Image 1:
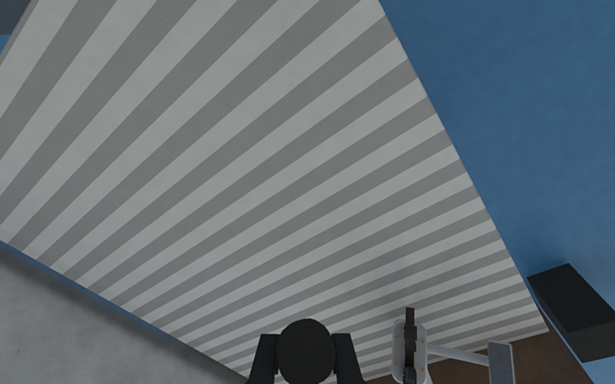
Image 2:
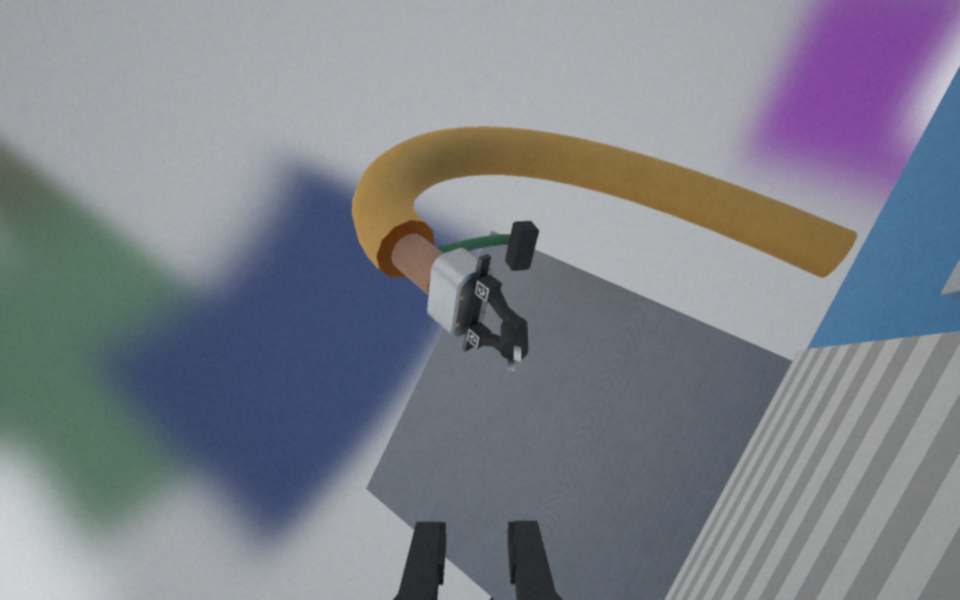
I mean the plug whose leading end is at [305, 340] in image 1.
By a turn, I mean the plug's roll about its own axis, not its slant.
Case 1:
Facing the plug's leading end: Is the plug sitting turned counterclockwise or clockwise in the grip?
Clockwise
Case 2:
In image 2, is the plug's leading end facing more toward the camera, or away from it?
Toward
